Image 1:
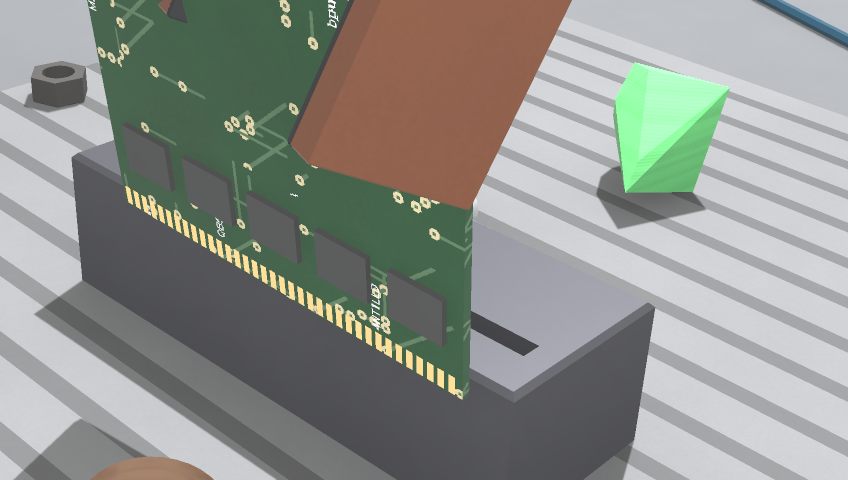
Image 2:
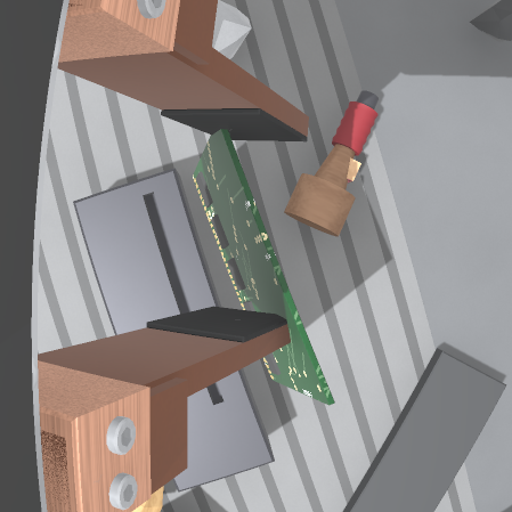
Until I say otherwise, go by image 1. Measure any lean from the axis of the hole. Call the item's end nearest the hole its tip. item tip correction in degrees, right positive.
-4

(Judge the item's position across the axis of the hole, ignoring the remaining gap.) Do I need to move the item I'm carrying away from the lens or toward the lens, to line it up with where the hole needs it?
I need to move it away from the lens.

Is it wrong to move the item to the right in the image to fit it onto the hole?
No

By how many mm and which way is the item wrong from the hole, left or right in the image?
11.8 mm left

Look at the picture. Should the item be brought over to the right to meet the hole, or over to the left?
right

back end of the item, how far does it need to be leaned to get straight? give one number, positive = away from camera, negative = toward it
+11°

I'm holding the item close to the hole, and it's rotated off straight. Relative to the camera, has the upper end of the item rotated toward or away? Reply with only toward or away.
toward

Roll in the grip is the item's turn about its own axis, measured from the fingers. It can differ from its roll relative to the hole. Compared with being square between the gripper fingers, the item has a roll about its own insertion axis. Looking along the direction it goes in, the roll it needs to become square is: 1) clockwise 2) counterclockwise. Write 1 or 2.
1

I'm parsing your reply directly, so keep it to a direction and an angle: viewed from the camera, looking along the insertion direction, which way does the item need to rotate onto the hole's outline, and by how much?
clockwise 3°

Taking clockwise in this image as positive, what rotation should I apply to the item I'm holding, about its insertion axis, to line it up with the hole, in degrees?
+3°
